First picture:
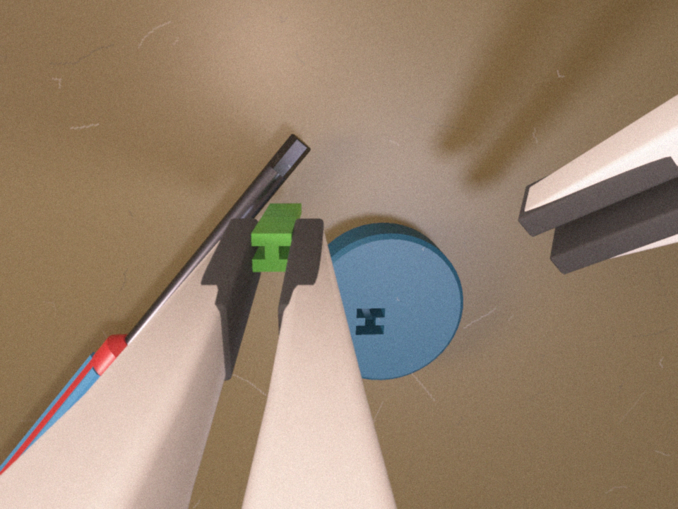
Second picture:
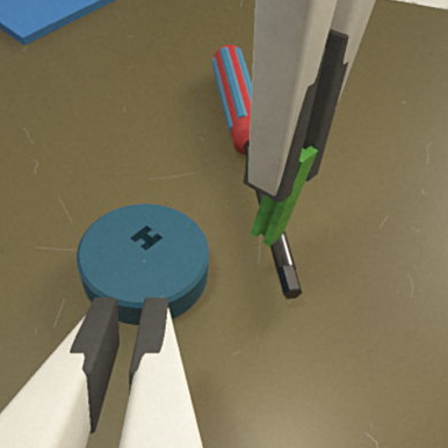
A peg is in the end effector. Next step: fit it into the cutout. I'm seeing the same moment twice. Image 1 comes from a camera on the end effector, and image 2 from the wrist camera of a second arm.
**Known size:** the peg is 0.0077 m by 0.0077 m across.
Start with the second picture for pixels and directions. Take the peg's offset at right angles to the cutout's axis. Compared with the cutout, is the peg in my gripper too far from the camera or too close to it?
It's too close to the camera.
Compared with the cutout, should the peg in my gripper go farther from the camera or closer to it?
It should go farther from the camera.
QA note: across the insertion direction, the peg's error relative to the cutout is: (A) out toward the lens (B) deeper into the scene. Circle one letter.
A
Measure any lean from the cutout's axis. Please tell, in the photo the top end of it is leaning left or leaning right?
right
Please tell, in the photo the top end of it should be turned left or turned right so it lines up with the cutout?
left
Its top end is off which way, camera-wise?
Away from the camera.
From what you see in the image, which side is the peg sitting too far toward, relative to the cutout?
The right
